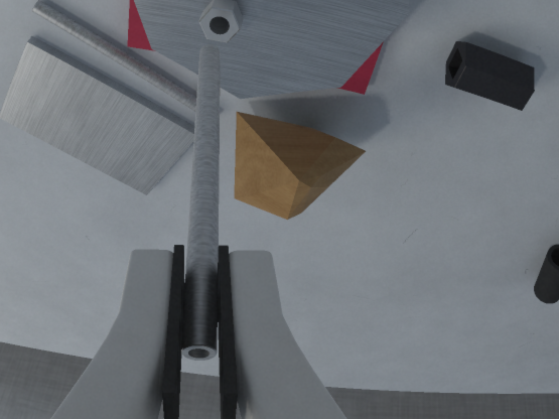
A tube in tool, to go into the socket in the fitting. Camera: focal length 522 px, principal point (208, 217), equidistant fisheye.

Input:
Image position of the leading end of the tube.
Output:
(209, 52)
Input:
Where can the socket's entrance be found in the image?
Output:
(219, 25)
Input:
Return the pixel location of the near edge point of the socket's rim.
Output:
(222, 17)
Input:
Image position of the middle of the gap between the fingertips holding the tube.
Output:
(201, 267)
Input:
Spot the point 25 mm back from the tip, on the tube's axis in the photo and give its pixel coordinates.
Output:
(208, 101)
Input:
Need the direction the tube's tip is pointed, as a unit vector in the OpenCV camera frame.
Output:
[0.02, -0.75, 0.66]
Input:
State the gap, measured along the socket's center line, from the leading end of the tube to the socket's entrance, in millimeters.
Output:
17.3
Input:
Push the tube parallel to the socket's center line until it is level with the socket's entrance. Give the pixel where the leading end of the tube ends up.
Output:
(218, 28)
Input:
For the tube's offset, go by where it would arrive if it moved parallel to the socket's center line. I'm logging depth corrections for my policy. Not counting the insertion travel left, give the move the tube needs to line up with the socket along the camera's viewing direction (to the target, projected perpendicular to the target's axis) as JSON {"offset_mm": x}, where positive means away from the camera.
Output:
{"offset_mm": -1.2}
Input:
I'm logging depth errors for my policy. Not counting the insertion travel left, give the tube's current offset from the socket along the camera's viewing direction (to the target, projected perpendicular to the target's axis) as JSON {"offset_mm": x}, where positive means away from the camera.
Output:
{"offset_mm": 1.2}
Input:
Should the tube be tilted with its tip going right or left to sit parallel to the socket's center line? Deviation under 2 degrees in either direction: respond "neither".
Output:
Right
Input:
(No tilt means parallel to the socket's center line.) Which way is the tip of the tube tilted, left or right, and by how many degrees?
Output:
Left, 8 degrees
